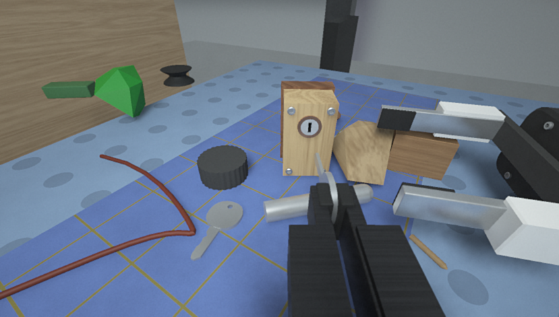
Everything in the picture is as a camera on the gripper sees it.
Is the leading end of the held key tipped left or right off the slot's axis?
Left
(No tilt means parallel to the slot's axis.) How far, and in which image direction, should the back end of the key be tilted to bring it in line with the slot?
2° to the left
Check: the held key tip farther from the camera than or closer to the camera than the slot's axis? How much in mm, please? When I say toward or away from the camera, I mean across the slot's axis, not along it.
Closer, 0.9 mm
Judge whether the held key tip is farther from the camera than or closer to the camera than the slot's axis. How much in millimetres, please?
Closer, 0.9 mm
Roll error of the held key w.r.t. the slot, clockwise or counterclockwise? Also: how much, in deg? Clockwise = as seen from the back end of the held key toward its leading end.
0°
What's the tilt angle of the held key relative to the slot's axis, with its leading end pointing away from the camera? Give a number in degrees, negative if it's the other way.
-1
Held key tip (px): (315, 155)
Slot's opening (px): (309, 127)
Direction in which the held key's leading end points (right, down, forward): [-0.06, -0.59, 0.81]
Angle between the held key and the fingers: 3°
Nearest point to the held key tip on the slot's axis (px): (315, 156)
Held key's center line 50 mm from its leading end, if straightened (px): (328, 215)
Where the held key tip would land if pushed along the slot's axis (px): (309, 126)
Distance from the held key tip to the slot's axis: 0.9 mm
